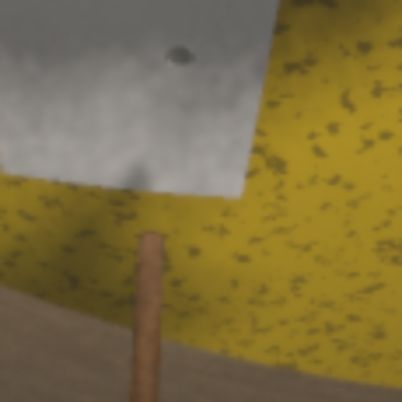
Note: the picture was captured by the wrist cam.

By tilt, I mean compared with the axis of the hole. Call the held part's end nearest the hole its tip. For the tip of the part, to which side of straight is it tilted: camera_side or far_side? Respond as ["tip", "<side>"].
["tip", "camera_side"]
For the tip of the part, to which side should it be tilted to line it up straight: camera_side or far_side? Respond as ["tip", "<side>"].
["tip", "far_side"]
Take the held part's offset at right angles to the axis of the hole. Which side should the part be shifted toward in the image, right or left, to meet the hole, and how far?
Right, 2.7 mm
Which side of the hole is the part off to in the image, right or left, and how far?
Left, 2.7 mm
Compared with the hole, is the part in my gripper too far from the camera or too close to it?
It's too far from the camera.
